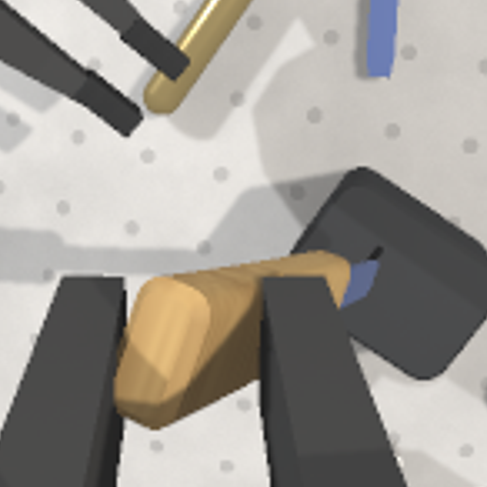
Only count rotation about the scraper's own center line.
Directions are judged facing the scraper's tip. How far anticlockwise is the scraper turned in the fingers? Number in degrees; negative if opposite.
20
